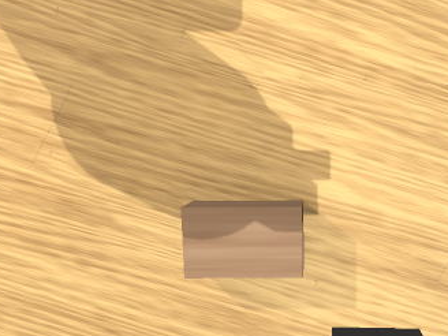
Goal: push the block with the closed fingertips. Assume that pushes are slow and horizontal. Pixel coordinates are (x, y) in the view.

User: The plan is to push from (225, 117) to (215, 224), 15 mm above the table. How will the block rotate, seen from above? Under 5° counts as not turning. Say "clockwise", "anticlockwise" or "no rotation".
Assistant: anticlockwise
